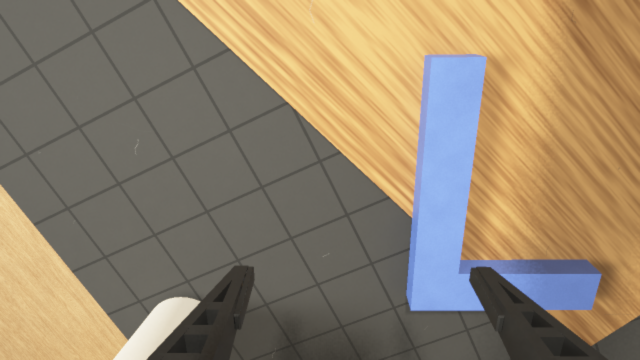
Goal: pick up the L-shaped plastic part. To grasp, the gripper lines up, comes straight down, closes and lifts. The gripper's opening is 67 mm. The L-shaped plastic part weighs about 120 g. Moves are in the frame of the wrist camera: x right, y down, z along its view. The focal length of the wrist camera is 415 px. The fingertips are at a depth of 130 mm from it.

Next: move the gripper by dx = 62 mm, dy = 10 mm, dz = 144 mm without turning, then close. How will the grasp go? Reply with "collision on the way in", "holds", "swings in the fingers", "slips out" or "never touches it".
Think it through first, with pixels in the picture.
Open fingertips: [382, 238] and [484, 238]
Their height above the table: 8 mm
Way in: clear.
The fingers overlap it by 9 mm from their tips.
Width at the pads: 28 mm
Once gripped, the pads press on it head-on.
Weight: about 120 g
Center of mass: [470, 228], 22 mm horizontally from the middle of where it's gripped
The pads can hold that.
Answer: holds
